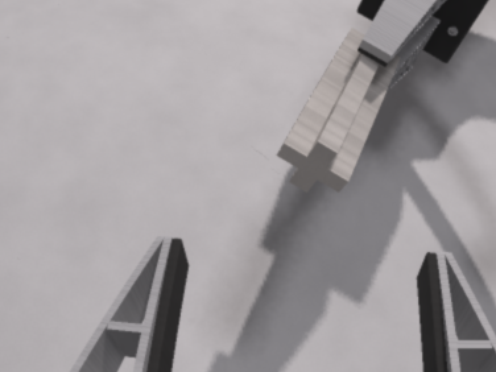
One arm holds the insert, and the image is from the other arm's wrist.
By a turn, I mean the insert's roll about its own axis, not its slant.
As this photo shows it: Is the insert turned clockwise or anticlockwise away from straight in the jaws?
Clockwise
